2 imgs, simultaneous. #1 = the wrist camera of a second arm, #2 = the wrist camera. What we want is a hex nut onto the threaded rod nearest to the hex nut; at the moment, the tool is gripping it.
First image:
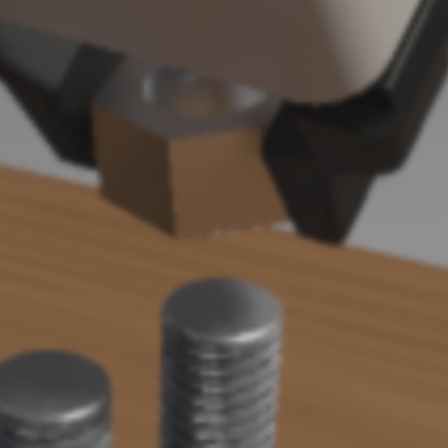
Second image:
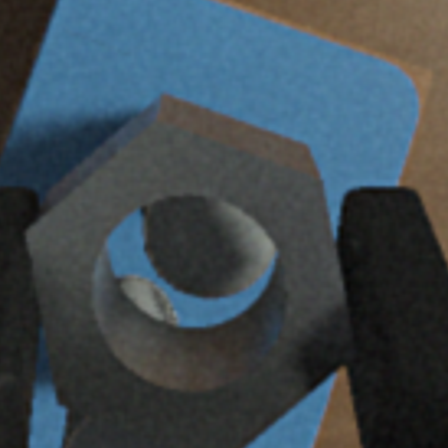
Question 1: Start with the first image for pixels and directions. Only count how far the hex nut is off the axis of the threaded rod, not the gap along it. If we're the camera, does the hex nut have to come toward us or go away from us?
toward us

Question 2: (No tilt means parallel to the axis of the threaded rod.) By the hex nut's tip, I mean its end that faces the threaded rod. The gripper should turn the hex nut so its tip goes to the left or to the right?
So the tip goes to the left.

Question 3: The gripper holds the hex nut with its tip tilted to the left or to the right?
The tip is tilted to the right.

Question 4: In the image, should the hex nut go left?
No

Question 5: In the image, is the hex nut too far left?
Yes
